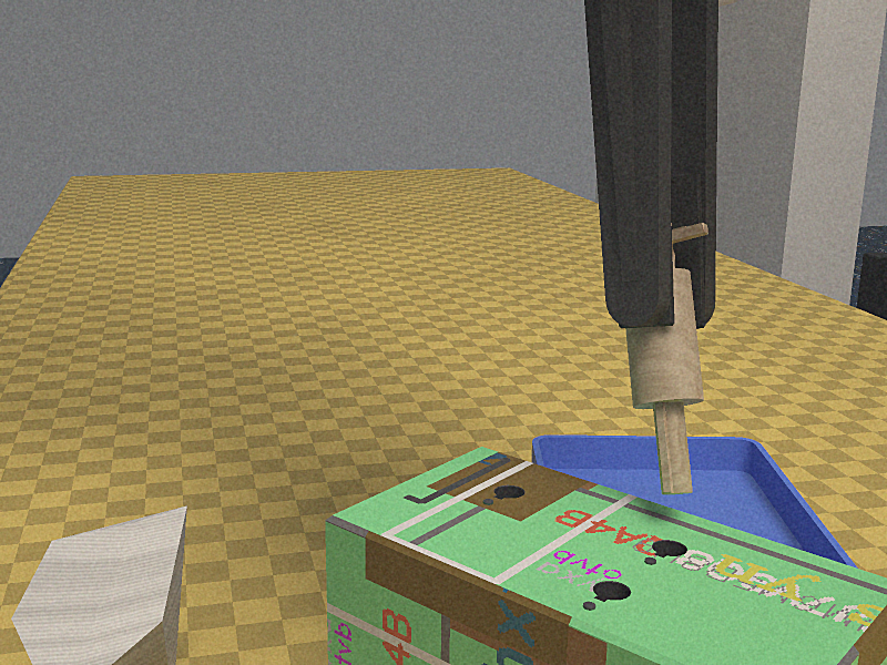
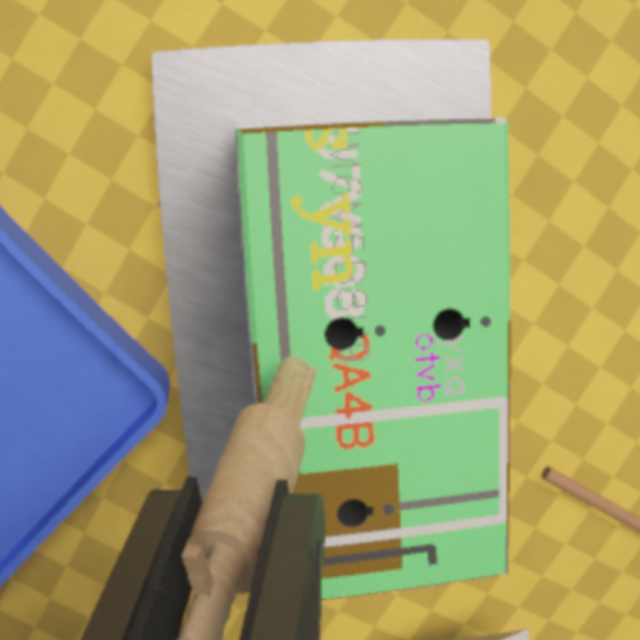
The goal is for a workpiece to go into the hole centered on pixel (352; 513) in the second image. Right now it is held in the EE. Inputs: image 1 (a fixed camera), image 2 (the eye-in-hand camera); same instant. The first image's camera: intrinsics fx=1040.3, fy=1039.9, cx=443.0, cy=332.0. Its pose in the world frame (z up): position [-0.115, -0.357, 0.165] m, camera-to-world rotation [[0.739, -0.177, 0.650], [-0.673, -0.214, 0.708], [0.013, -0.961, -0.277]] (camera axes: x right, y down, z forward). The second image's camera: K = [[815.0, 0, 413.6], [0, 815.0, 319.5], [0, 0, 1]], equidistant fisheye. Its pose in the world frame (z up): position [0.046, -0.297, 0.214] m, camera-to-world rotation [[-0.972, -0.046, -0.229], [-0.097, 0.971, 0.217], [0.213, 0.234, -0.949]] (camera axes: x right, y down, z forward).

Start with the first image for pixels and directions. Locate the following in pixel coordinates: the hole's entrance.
(509, 491)
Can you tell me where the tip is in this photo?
(677, 493)
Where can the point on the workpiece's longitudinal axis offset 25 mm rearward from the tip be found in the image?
(663, 358)
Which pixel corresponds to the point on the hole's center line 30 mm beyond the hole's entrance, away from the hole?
(514, 344)
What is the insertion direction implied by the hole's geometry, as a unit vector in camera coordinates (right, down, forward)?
[-0.01, 0.96, 0.28]
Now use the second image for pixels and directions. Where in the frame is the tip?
(294, 369)
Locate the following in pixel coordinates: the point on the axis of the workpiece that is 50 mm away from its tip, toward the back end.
(206, 621)
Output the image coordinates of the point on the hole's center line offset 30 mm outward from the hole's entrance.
(381, 599)
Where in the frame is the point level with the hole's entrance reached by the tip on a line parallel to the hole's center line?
(292, 358)
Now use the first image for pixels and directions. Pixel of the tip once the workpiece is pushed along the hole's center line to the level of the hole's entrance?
(674, 524)
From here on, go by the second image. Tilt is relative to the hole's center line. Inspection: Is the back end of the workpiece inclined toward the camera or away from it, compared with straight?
The back end is inclined 18° away from the camera.
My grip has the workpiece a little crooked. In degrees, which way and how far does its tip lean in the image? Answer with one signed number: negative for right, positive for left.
-23°
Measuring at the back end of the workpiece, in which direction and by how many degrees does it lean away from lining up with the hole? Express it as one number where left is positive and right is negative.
+23°
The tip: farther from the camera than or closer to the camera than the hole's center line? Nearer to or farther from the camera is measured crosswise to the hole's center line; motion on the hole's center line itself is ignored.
Closer
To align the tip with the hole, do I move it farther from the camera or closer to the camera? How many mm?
Farther, 32.1 mm
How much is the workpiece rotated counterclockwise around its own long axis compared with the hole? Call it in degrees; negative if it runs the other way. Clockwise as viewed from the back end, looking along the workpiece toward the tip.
+1
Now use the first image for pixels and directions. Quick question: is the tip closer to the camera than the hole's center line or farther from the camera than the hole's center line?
Closer
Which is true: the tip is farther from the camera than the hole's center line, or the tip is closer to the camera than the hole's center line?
Closer
